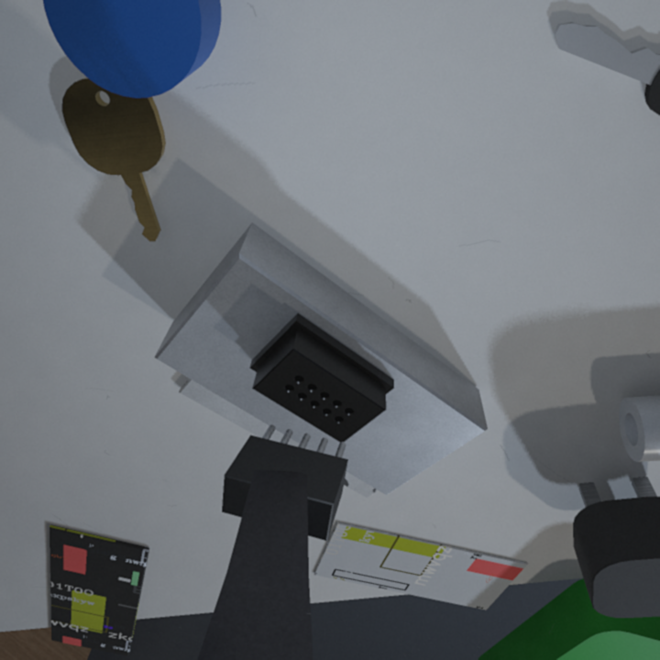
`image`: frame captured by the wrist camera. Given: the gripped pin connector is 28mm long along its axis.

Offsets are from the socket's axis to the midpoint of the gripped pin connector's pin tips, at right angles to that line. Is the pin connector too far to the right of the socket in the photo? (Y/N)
N

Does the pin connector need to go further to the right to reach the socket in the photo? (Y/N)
Y

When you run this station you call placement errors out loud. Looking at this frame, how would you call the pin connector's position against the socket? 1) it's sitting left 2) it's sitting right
1

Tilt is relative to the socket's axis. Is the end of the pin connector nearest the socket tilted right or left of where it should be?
right

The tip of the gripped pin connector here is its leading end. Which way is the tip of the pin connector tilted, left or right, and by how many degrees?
Right, 10 degrees

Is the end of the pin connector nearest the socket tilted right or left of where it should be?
right

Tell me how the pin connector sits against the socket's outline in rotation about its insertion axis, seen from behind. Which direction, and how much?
Counterclockwise, 34 degrees

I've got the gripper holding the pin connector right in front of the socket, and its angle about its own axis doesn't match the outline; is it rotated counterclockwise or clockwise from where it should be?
It's rotated 34° counterclockwise from where it should be.

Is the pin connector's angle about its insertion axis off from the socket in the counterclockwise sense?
Yes.

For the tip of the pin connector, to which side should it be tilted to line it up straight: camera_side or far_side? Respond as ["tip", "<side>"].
["tip", "camera_side"]

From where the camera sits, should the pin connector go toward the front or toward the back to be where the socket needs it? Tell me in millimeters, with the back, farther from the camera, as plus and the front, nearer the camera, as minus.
+4.4 mm

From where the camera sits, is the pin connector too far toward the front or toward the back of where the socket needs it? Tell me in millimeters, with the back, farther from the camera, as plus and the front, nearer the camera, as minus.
-4.4 mm
